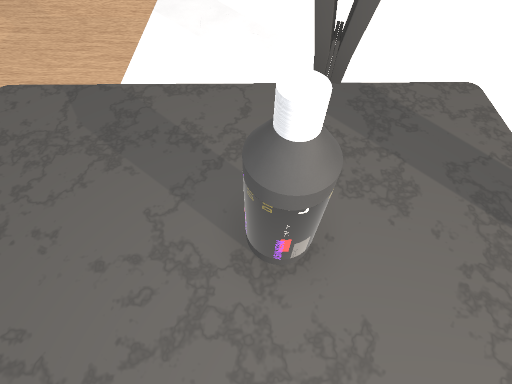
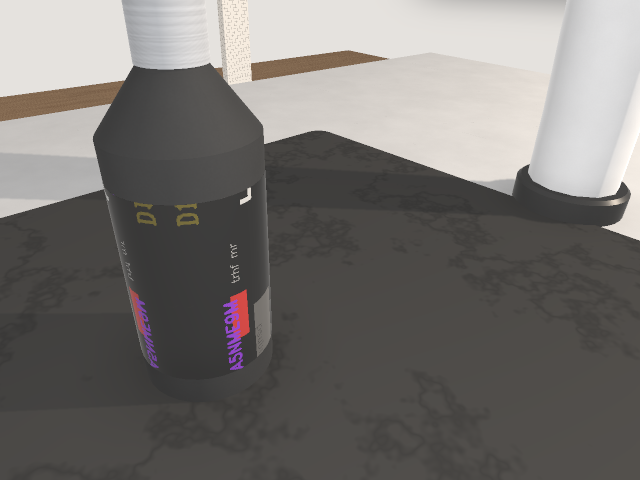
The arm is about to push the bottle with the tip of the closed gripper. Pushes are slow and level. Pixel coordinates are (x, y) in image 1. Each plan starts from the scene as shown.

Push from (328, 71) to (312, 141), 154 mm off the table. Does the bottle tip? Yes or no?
Yes

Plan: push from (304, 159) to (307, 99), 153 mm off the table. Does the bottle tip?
Yes
